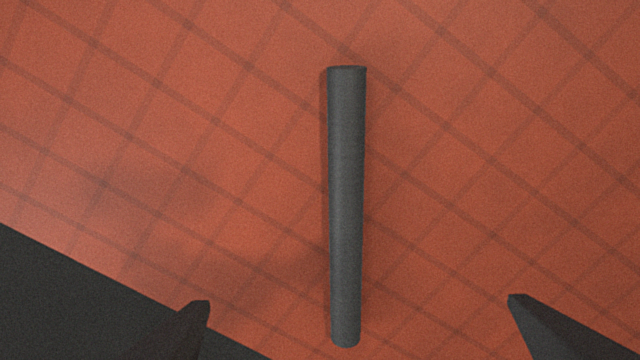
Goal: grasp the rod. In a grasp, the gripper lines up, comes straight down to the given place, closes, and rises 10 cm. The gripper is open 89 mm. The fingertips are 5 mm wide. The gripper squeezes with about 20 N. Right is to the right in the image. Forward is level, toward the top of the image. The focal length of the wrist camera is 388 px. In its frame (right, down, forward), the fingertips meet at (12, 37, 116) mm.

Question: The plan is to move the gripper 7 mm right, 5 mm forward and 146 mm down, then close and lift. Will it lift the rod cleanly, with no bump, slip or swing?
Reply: Yes.
